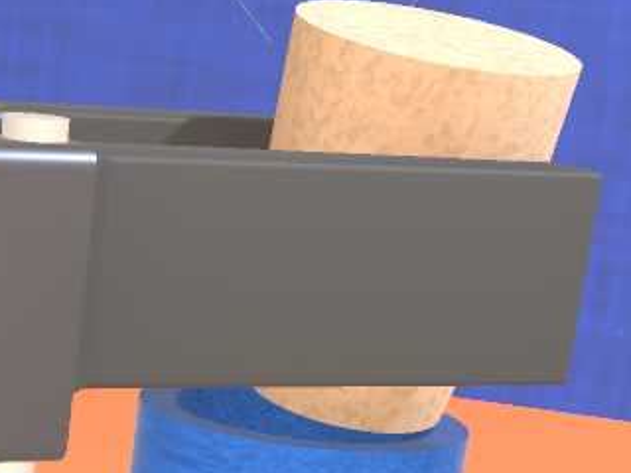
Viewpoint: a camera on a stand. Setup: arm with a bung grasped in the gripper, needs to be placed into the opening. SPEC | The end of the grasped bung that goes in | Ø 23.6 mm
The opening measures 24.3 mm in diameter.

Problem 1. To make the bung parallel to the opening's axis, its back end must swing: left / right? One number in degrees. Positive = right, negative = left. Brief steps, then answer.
Lower end at (342,393)
30 mm back along its center line: (426,78)
If it were straight, that would be at (390,67)
The difference has a component of 36.6 px right
At about 11.5 px/mm, that's 36.6 / 11.5 = 3.2 mm
Its back end leans asin(3.2 / 30) = 6° that way, so its lower end points left
Answer: -6

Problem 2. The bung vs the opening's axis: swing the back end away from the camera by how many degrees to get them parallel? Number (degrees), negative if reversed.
+8

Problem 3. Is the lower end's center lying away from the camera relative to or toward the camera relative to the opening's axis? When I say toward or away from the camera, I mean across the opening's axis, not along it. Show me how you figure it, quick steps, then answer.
Lower end at (342,393), opening at (302,411)
Gap along the axis ≈ 1.8 mm
Pushed straight in, it lands at (340,411)
Its miss has a component of 4.5 px away from the camera
Scale that way ≈ 2.15 px/mm
Offset = 4.5 / 2.15 = 2.1 mm
Answer: away

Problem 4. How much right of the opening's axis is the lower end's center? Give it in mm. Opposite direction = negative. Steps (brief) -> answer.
Lower end at (342,393), opening at (302,411)
Gap along the axis ≈ 1.8 mm
Pushed straight in, it lands at (340,411)
Its miss has a component of 37.7 px right
Scale that way ≈ 10.85 px/mm
Offset = 37.7 / 10.85 = 3.5 mm
Answer: +3.5

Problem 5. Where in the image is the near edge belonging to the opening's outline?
(297,438)

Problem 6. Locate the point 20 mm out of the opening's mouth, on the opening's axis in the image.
(332,197)

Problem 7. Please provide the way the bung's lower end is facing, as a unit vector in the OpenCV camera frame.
[-0.15, 0.89, 0.43]

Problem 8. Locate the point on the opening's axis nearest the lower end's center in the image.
(304,392)
